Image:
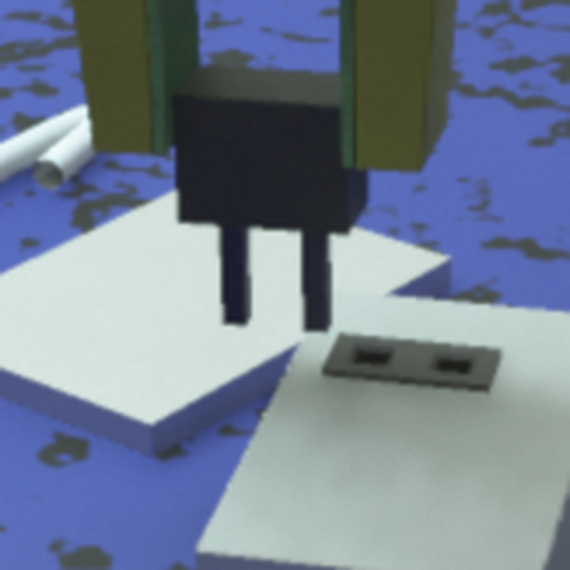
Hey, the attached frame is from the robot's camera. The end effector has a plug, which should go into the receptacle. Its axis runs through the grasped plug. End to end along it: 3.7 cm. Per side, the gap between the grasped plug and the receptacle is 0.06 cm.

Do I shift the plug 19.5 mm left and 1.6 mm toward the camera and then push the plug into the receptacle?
Not yet. That move goes the wrong way. Shift the plug 19.5 mm right and 1.6 mm toward the camera. Then push it straight in.
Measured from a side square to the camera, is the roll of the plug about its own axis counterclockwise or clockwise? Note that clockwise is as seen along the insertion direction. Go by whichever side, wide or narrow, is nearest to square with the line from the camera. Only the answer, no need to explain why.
Clockwise
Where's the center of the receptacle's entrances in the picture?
[412, 358]
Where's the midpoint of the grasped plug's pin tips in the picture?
[277, 324]
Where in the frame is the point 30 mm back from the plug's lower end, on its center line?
[271, 130]
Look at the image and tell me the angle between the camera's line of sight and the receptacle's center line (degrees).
64°
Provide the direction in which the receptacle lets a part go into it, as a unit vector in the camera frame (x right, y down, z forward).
[0.02, 0.91, 0.41]
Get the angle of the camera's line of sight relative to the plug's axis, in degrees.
66°
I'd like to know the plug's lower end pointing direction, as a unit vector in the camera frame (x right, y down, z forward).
[0.04, 0.92, 0.39]
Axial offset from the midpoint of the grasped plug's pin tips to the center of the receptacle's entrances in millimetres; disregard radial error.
4.6 mm
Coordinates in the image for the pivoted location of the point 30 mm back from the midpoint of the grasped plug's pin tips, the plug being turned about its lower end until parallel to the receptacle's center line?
[276, 132]
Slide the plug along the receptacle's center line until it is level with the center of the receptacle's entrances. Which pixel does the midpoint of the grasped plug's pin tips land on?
[277, 352]
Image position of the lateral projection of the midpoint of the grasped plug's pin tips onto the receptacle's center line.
[412, 329]
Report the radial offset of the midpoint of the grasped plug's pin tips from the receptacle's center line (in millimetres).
19.6 mm
